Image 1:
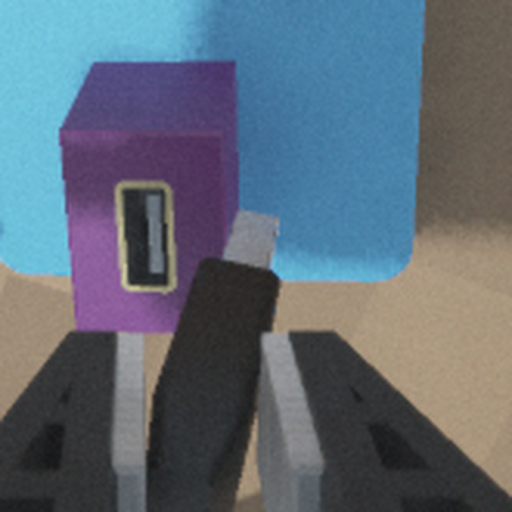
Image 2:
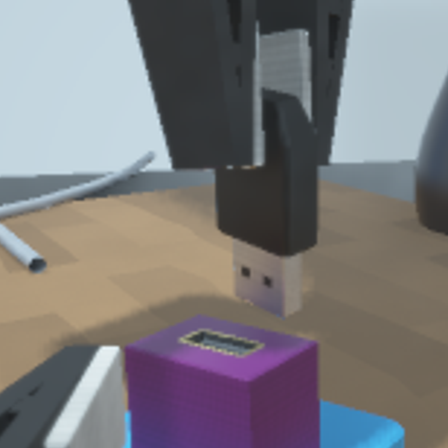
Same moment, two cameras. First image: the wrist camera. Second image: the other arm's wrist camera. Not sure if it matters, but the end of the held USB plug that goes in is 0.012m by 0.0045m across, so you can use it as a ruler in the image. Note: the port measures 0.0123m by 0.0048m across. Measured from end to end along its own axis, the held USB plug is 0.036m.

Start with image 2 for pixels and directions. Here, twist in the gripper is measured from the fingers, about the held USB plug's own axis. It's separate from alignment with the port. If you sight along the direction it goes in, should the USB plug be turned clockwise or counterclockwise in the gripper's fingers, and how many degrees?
Counterclockwise, 4.5 degrees

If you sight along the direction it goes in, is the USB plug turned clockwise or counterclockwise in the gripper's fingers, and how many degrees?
Clockwise, 4.5 degrees

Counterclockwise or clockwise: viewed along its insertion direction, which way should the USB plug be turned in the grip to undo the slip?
It should be turned counterclockwise in the grip.

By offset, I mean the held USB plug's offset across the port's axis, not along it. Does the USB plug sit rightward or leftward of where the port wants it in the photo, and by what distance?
Rightward, 7.7 mm

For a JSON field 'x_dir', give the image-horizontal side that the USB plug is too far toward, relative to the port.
right

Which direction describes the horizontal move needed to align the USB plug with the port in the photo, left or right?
Left

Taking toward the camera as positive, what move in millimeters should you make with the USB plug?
8.8 mm

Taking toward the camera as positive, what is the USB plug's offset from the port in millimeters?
-8.8 mm

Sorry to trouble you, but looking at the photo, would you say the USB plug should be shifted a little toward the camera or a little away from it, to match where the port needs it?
toward

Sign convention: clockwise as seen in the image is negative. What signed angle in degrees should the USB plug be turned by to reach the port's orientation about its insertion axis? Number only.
9.0

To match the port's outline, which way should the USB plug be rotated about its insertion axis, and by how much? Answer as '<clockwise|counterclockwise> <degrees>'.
counterclockwise 9.0

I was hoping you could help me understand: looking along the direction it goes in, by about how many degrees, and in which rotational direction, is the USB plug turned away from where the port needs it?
9.0° clockwise

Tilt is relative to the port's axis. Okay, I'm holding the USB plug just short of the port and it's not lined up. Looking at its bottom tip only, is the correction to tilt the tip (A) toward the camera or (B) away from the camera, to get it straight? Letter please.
A

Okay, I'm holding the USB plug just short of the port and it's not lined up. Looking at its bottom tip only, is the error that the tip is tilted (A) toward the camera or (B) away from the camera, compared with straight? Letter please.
B

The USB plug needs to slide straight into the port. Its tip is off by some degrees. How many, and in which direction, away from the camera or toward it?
9.8 degrees, away from the camera.
